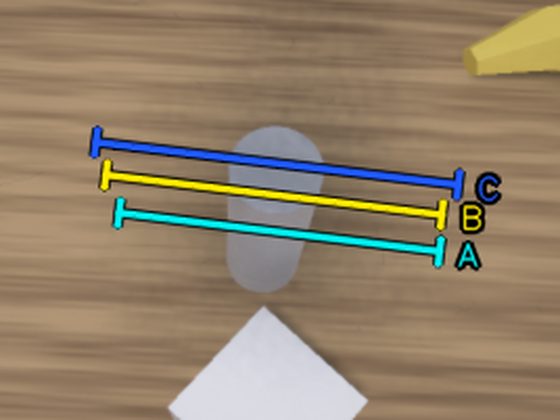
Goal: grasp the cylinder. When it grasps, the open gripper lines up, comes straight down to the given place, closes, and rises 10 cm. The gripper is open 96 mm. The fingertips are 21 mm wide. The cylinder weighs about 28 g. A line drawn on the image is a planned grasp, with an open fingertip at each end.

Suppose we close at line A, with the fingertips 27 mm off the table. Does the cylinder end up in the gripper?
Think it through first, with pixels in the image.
Open fingertips: (119, 212) and (439, 251)
Way in: clear.
The fingers overlap it by 45 mm from their tips.
Width at the pads: 22 mm
Once gripped, the pads press on it head-on.
Weight: about 28 g
Center of mass: (268, 220), 0 mm horizontally from the middle of where it's gripped
The pads can hold that.
Answer: Yes
